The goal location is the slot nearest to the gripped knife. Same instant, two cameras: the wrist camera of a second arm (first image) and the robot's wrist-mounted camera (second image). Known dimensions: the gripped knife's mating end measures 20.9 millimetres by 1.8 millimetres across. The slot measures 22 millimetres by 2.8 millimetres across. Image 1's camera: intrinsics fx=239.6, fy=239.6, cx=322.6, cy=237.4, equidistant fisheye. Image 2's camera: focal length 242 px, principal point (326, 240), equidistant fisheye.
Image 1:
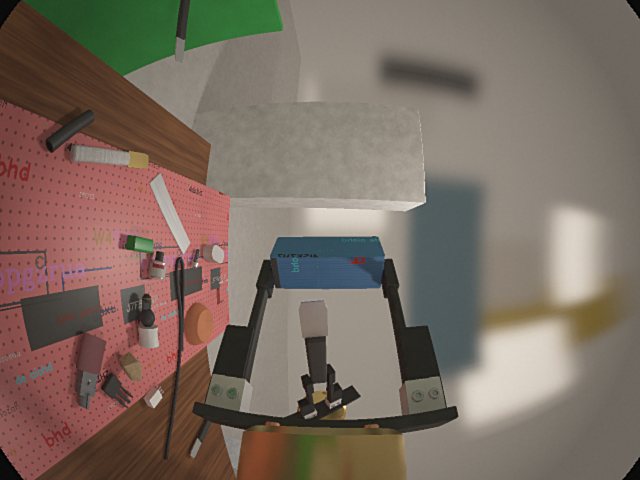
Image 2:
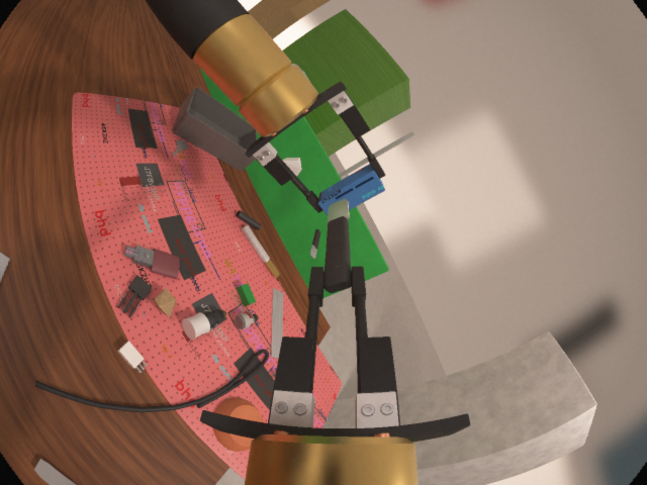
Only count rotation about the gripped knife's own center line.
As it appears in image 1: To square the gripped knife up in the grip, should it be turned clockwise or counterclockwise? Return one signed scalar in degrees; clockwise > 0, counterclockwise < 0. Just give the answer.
-23
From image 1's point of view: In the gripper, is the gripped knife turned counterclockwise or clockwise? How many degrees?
Clockwise, 23°
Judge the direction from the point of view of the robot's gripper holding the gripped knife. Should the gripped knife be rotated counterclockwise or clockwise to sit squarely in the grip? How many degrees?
Clockwise, 23°
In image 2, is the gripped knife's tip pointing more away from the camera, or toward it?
Away
